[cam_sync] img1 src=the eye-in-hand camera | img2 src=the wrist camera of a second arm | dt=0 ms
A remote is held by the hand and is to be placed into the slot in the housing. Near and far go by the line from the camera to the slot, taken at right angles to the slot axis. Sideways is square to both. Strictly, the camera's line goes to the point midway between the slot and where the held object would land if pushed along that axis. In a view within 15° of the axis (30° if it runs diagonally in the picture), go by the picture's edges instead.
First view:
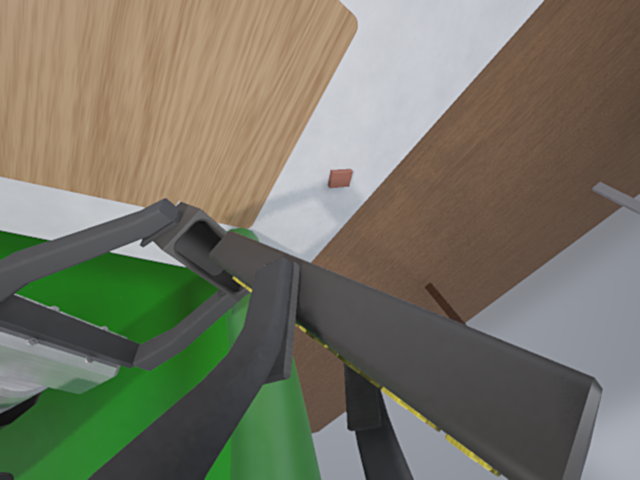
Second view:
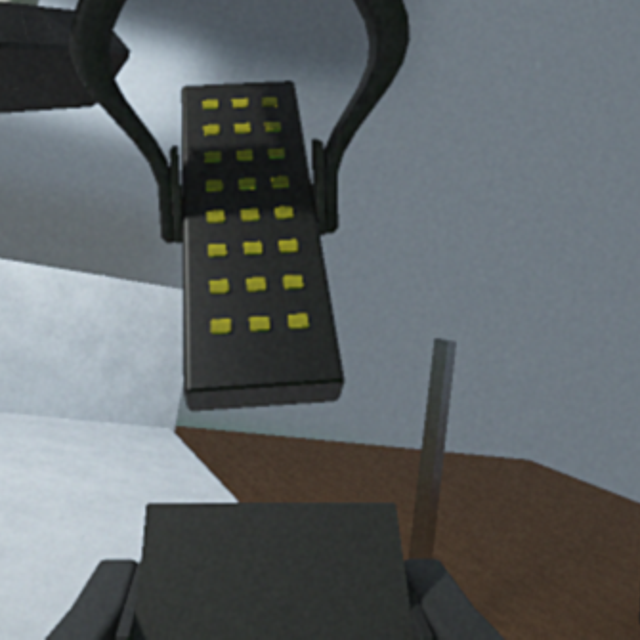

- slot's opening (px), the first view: (221, 259)
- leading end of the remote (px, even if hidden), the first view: (251, 269)
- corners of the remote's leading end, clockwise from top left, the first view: (230, 231), (286, 279), (270, 301), (209, 255)
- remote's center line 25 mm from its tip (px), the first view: (279, 285)
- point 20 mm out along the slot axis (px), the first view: (238, 270)
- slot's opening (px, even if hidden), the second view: (269, 517)
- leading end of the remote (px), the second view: (264, 397)
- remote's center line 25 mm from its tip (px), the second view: (256, 310)
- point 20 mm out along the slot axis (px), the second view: (267, 428)
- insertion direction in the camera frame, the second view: [0.00, 0.78, -0.63]
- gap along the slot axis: 0.0291 m
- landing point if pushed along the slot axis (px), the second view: (266, 521)
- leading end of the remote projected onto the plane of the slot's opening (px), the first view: (225, 253)

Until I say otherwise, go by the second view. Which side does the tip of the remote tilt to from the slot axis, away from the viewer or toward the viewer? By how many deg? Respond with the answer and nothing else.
1° away

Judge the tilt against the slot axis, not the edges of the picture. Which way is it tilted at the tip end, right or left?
right

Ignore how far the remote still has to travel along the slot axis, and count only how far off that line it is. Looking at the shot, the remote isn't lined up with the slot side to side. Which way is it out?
Left

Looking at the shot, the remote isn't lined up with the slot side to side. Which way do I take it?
Right

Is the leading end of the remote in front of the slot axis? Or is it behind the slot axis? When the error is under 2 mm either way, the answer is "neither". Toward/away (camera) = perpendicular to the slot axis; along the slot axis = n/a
behind

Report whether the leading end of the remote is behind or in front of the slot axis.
behind
